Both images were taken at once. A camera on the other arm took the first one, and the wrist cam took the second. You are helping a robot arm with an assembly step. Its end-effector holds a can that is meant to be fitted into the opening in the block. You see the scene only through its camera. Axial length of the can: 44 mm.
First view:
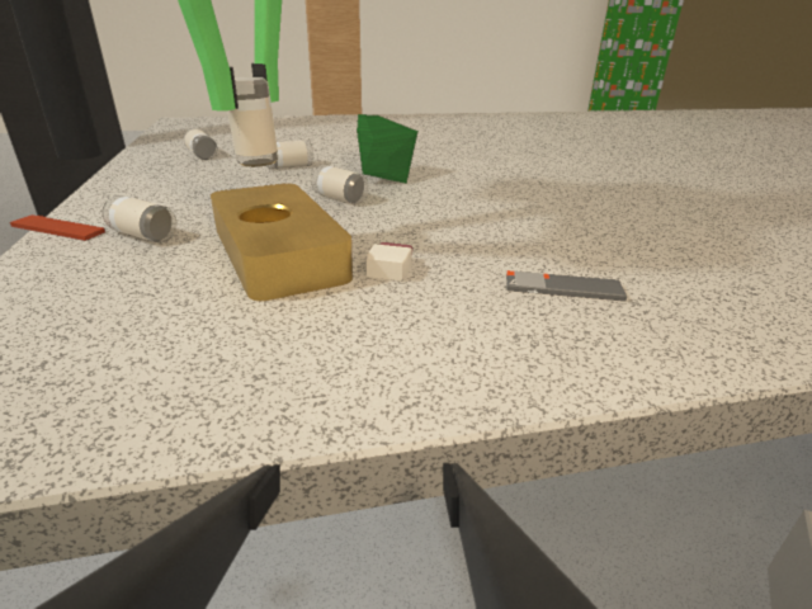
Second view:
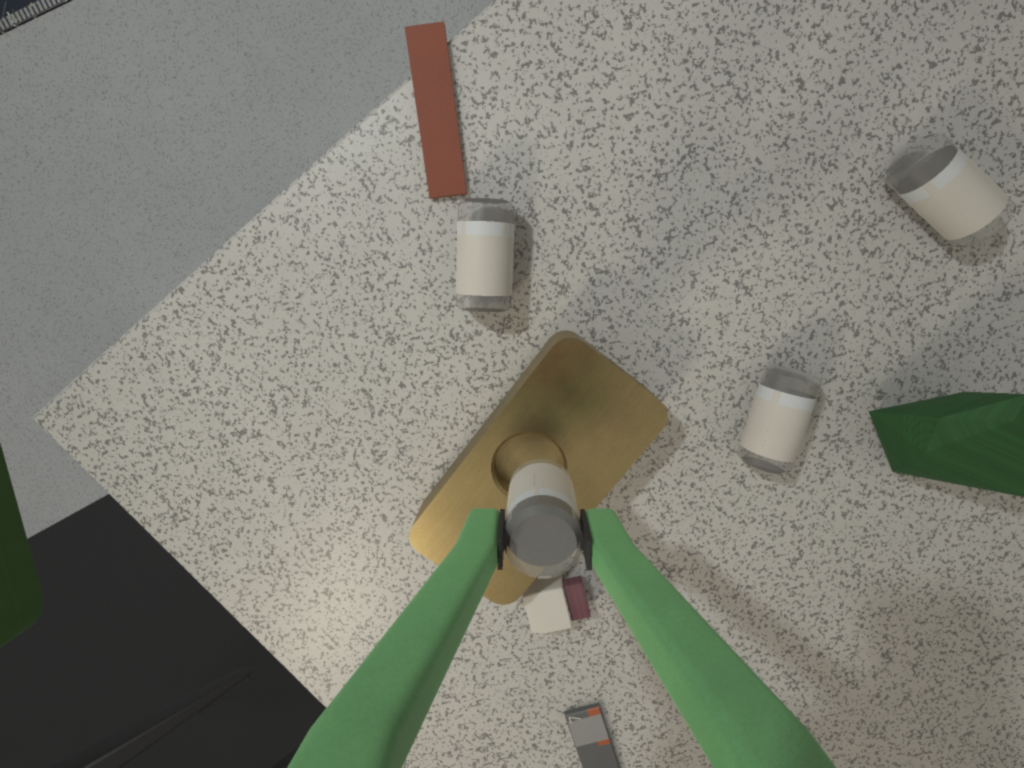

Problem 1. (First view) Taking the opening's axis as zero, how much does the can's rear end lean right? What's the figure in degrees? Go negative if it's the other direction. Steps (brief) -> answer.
Leading end at [258, 162]
30 mm back along its center line: [249, 107]
If it were straight, that would be at [251, 107]
The difference has a component of 2.0 px left
At about 1.9 px/mm, that's 2.0 / 1.9 = 1.1 mm
Its rear end leans asin(1.1 / 30) = 2° that way, so its leading end points right
=> -2

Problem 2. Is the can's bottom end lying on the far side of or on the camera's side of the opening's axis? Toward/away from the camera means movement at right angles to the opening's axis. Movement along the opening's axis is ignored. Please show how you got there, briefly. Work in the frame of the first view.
The first view: leading end at [258, 162], opening at [264, 213]
The second view: leading end at [541, 487], opening at [529, 468]
Let g be the gap along the axis, d the offset away from the first view's camera, and s the offset to the right in the first view
s ≈ -0.1 mm
In the first view it looks 28.8 mm out along the axis: 0.95 g + 0.33 d = 28.8
In the second view it looks 4.3 mm across the axis (right is positive): 0.76 d + 0.65 s = 4.3
Solving: g = 28.3 mm, d = 5.7 mm
=> far side
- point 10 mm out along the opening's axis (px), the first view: [262, 197]
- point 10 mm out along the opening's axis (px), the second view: [529, 477]
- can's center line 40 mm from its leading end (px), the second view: [543, 538]
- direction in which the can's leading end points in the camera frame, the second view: [0.02, -0.18, 0.98]
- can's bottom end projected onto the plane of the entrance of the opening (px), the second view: [538, 459]
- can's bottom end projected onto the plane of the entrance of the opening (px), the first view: [264, 210]

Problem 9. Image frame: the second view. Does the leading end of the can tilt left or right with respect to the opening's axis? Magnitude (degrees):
right, 1 degree
